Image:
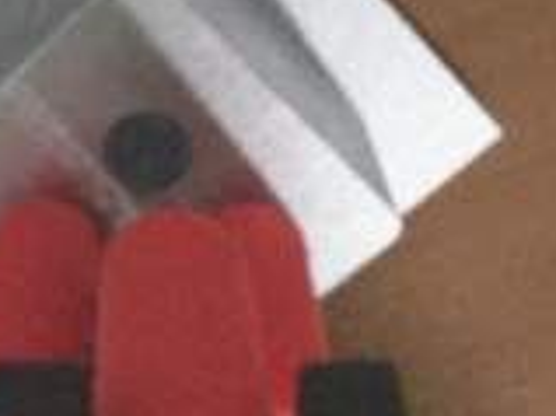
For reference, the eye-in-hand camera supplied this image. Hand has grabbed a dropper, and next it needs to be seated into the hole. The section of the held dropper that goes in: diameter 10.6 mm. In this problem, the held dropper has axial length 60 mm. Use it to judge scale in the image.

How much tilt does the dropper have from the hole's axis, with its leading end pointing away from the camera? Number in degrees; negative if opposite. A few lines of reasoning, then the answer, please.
Leading end at (167, 203)
30 mm back along its center line: (178, 337)
If it were straight, that would be at (160, 347)
The difference has a component of 10.8 px toward the camera
At about 8.43 px/mm, that's 10.8 / 8.43 = 1.3 mm
Its back end leans asin(1.3 / 30) = 2° that way, so its leading end points away from the camera
Answer: 2
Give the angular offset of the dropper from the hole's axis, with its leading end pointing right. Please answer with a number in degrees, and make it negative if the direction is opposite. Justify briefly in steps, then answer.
Leading end at (167, 203)
30 mm back along its center line: (178, 337)
If it were straight, that would be at (160, 347)
The difference has a component of 16.5 px right
At about 10.36 px/mm, that's 16.5 / 10.36 = 1.6 mm
Its back end leans asin(1.6 / 30) = 3° that way, so its leading end points left
Answer: -3
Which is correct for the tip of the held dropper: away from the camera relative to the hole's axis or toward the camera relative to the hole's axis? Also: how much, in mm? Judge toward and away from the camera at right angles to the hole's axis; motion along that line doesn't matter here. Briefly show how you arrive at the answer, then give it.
Leading end at (167, 203), hole at (147, 153)
Gap along the axis ≈ 12.1 mm
Pushed straight in, it lands at (168, 160)
Its miss has a component of 5.9 px away from the camera
Scale that way ≈ 6.91 px/mm
Offset = 5.9 / 6.91 = 0.9 mm
Answer: Away, 0.9 mm
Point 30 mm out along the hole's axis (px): (136, 273)
